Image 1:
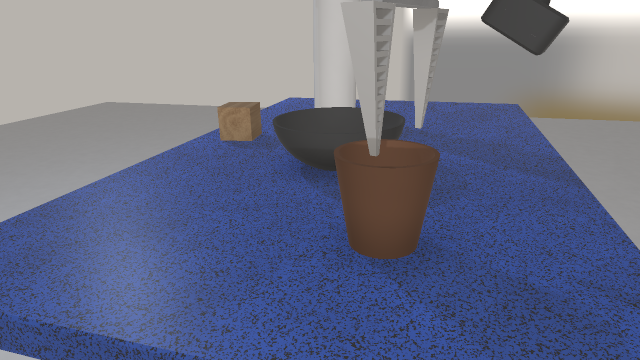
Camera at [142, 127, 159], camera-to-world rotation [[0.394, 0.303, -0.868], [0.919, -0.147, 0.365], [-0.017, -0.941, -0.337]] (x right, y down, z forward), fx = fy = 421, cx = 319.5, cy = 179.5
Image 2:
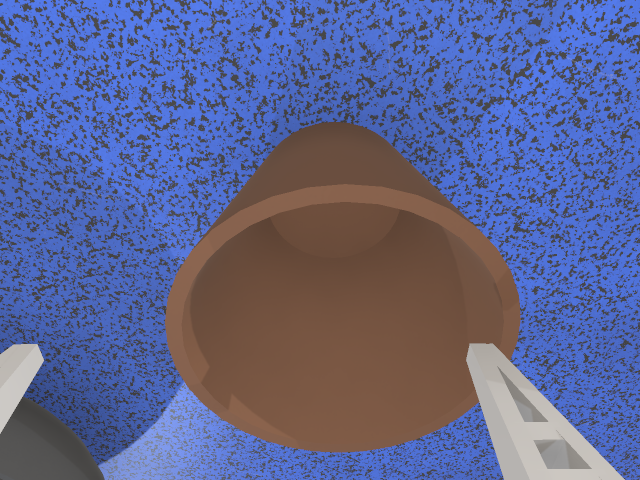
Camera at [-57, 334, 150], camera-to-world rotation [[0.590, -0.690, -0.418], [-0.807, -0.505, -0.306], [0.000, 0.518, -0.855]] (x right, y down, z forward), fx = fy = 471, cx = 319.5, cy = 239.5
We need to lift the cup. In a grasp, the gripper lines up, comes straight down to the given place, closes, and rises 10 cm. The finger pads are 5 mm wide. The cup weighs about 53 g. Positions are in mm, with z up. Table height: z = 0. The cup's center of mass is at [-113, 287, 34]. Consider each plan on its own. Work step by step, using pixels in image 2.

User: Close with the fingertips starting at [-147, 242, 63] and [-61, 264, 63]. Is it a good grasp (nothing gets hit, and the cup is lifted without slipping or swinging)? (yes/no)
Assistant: Open fingertips: [391, 453] and [579, 207]
Their height above the table: 63 mm
Way in: clear.
The fingers overlap it by 10 mm from their tips.
They meet a corner or a slope.
That's too steep for friction to hold.
Answer: no

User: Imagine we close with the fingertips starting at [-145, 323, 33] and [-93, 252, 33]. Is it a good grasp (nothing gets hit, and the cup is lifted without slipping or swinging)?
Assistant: Open fingertips: [174, 258] and [470, 258]
Their height above the table: 33 mm
Way in: clear.
The fingers overlap it by 41 mm from their tips.
Width at the pads: 74 mm
Once gripped, the pads press on it head-on.
Weight: about 53 g
Center of mass: [336, 248], 5 mm horizontally from the middle of where it's gripped
The pads can hold that.
Answer: Yes.
